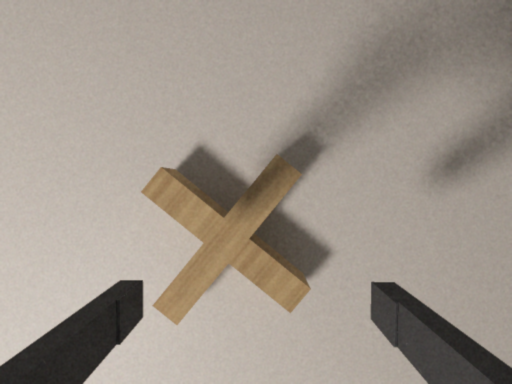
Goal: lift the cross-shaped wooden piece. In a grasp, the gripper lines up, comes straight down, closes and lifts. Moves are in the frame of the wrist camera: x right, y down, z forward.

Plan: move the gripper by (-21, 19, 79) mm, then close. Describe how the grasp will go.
A finger hits the cross-shaped wooden piece on the way in.

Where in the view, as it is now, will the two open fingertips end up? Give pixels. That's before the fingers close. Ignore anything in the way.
(160, 281) and (298, 282)
